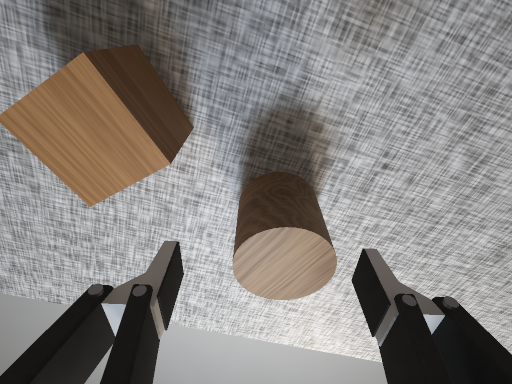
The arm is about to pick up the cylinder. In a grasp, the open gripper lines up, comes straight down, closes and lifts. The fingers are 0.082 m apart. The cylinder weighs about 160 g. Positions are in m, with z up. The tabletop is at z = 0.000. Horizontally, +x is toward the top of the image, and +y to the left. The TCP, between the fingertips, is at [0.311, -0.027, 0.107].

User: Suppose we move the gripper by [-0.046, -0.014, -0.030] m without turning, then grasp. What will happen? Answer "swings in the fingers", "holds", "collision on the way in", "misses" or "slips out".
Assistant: misses
